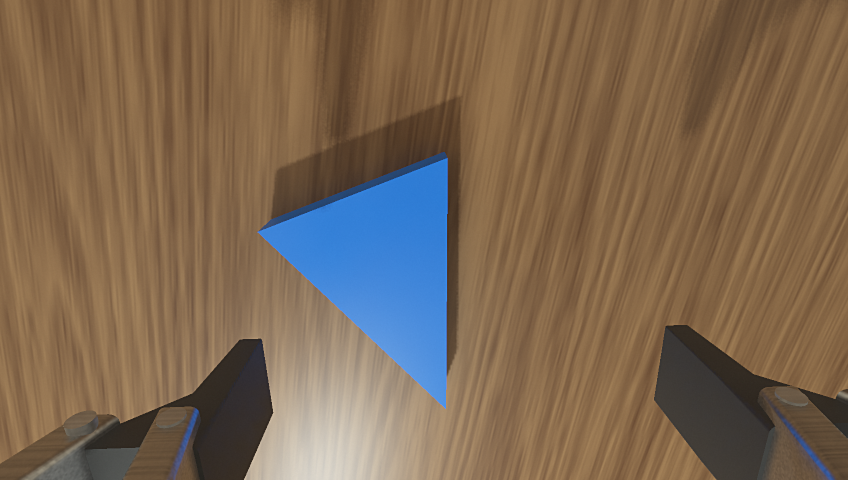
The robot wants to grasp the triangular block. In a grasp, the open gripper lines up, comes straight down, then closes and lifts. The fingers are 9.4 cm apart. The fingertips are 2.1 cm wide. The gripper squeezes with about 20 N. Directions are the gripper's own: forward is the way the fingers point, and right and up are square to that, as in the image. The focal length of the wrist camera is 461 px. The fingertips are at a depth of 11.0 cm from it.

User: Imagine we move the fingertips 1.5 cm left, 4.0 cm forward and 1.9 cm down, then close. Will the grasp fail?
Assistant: No.

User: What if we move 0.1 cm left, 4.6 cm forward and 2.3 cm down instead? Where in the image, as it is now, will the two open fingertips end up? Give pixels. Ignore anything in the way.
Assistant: [313, 354] and [581, 345]

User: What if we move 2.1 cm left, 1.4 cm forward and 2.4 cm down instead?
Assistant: [220, 421] and [550, 410]

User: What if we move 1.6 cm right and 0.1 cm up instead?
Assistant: [334, 371] and [725, 358]

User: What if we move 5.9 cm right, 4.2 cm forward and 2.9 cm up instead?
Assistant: [488, 208] and [792, 199]

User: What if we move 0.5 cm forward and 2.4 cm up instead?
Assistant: [260, 278] and [663, 265]
